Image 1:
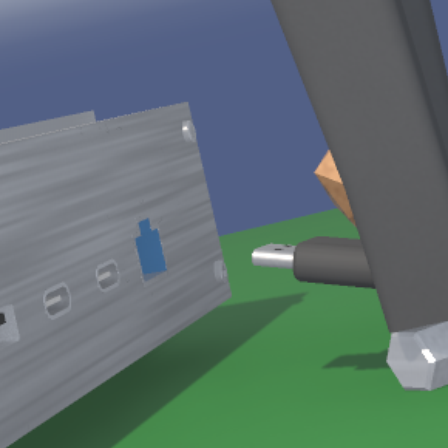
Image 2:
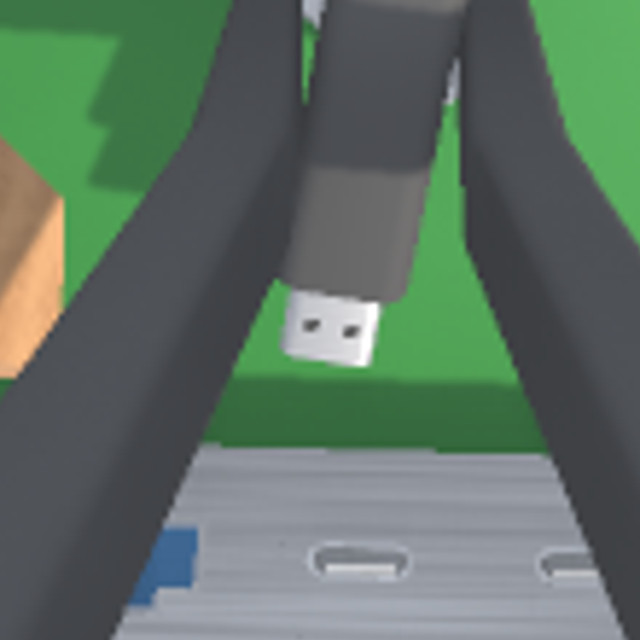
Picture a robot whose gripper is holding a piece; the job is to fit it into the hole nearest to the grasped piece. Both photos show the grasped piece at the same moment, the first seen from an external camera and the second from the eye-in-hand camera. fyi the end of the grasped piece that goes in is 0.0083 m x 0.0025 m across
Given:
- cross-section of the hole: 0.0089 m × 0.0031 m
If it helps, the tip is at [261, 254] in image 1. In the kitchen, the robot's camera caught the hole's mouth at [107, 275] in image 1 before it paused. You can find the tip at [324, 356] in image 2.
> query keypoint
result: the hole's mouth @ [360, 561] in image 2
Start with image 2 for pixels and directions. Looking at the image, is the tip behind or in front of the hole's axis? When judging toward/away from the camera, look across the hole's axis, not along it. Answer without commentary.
behind
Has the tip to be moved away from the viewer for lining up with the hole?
no
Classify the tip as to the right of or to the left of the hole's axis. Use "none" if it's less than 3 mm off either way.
left
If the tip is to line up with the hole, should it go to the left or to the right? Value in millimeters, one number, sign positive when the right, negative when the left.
+4.4
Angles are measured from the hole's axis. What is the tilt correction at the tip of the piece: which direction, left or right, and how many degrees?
Right, 8°
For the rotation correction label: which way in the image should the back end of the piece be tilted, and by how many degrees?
Left, 8°
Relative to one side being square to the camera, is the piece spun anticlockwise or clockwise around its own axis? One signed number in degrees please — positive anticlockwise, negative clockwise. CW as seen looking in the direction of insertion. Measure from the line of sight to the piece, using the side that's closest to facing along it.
+5
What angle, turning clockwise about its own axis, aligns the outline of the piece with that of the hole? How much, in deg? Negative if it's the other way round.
-1
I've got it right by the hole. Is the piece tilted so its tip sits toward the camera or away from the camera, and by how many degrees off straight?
Tip toward the camera, 14°
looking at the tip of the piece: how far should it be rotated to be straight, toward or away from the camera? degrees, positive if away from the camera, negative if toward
+14°
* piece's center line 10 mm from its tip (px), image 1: [326, 259]
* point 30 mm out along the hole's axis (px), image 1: [299, 242]
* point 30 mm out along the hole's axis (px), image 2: [377, 303]
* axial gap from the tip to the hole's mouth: 23.0 mm
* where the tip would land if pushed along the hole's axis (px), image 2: [314, 550]
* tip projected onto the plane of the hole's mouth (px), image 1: [118, 279]
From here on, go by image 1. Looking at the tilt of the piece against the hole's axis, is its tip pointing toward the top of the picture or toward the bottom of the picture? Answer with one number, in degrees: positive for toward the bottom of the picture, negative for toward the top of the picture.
-14
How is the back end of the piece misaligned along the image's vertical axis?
Tilted down
